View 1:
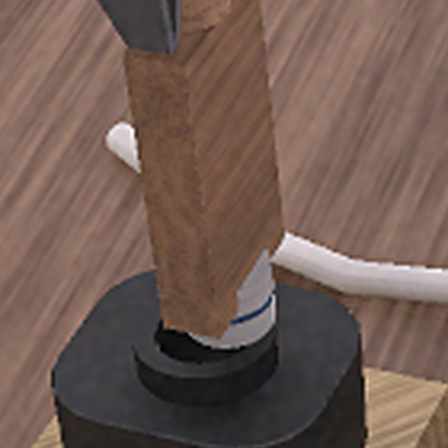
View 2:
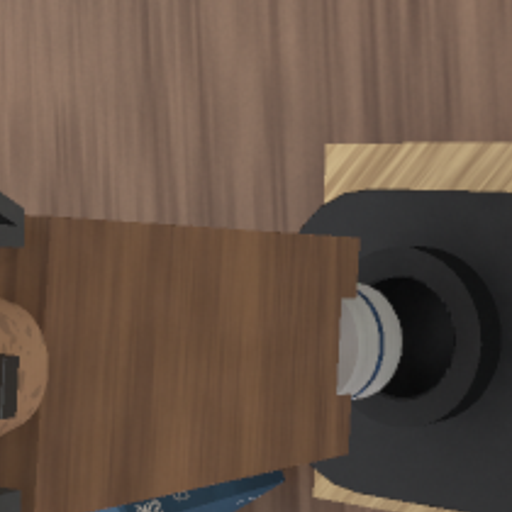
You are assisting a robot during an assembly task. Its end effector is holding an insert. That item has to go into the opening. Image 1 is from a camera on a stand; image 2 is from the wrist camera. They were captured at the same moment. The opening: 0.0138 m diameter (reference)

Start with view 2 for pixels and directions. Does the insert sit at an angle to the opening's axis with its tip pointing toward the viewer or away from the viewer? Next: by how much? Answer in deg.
0 degrees

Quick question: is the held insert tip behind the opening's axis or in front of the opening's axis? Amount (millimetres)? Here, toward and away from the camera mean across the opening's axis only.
Behind, 4.2 mm

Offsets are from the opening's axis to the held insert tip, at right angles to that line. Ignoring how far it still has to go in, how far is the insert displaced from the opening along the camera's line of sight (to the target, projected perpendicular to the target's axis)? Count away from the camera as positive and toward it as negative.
+4.2 mm

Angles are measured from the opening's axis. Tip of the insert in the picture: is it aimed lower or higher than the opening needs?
lower

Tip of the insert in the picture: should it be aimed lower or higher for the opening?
higher
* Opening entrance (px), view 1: x=204, y=331
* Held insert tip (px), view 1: x=230, y=318
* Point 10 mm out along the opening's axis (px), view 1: x=197, y=276
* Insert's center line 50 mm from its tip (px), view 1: x=192, y=22
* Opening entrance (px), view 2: x=398, y=337
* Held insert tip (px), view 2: x=353, y=340
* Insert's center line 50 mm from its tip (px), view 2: x=21, y=363
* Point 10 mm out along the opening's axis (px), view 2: x=353, y=343
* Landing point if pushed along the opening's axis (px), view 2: x=367, y=338
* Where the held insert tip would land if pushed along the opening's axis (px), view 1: x=231, y=335

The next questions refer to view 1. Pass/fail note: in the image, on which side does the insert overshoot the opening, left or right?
Right
